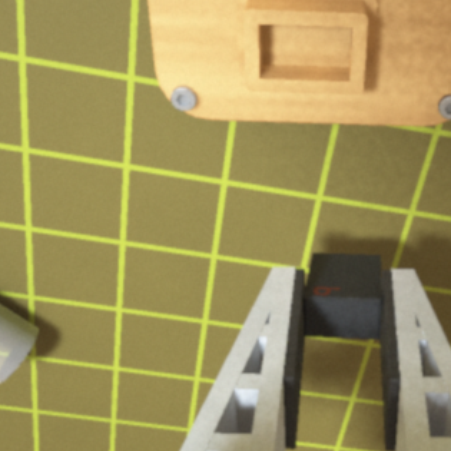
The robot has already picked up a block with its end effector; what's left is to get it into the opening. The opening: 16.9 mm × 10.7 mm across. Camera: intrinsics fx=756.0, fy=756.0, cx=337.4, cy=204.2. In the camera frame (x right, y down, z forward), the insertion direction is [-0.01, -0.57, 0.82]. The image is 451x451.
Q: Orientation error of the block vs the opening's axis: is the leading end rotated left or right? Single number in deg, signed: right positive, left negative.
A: +4

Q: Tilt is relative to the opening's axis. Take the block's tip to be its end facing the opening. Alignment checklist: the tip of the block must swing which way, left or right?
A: left

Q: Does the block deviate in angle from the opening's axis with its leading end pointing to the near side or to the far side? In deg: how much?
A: Far side, 16 degrees

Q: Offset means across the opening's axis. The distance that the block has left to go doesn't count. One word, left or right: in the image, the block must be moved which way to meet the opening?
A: left

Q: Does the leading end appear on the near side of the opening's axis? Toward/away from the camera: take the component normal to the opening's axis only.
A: No

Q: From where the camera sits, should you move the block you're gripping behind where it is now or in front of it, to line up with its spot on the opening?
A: In front

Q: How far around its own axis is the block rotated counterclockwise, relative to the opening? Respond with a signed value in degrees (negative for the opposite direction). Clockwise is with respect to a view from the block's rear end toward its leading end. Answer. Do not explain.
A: +2

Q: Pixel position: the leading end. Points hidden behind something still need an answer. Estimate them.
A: [346, 271]

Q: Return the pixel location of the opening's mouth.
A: [305, 53]

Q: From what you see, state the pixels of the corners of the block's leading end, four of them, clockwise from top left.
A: [314, 253], [378, 256], [377, 288], [314, 286]

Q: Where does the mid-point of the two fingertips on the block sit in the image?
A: [342, 301]

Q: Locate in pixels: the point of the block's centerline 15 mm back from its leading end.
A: [343, 301]

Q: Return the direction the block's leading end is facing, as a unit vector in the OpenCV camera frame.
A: [0.05, -0.32, 0.95]

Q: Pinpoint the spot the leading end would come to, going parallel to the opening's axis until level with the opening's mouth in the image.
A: [346, 266]
